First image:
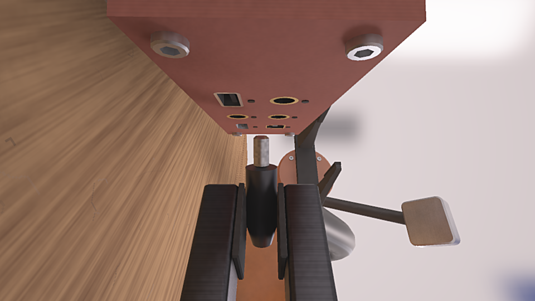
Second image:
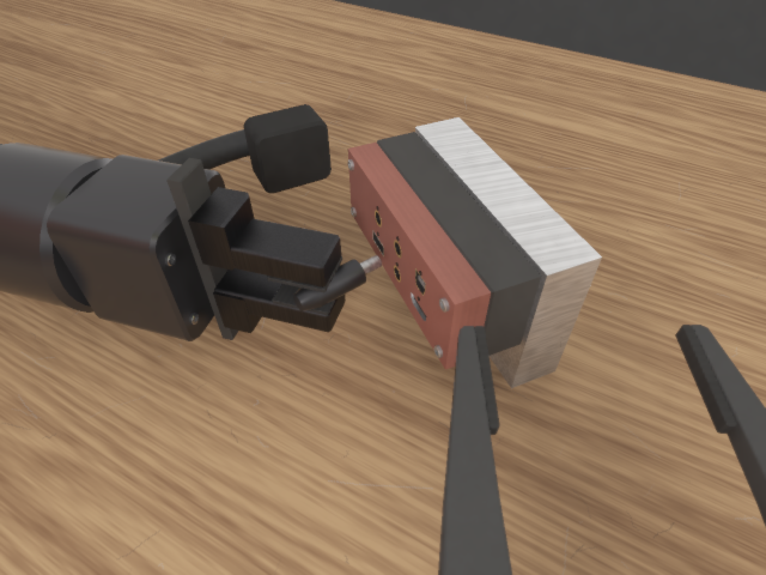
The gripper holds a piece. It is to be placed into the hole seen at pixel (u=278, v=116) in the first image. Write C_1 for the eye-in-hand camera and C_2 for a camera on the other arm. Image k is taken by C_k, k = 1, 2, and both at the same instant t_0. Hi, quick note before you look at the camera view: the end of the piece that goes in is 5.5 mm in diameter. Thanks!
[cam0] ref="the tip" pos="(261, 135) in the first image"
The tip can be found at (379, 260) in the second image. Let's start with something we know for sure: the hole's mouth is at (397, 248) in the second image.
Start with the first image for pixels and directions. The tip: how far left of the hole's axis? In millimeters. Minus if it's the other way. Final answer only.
+6.1
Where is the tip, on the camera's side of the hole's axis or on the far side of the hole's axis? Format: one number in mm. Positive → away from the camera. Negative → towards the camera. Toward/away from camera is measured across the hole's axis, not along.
-2.9
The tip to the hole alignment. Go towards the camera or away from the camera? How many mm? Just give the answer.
2.9 mm away
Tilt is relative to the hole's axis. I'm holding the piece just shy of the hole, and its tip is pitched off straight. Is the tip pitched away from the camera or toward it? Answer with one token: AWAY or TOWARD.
TOWARD
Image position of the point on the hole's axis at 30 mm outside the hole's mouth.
(278, 201)
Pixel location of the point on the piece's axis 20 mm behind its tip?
(261, 191)
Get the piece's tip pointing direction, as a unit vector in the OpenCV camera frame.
[0.00, -0.98, -0.18]
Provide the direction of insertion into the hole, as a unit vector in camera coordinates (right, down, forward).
[0.00, -1.00, 0.07]
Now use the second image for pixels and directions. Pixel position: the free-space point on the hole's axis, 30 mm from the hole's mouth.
(329, 268)
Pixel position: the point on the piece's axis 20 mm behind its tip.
(340, 280)
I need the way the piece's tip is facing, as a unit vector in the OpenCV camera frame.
[0.80, -0.44, 0.42]
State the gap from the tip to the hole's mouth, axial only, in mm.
7.2
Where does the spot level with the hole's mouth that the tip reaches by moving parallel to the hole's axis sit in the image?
(395, 255)
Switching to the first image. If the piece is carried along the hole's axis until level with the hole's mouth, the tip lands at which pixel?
(261, 115)
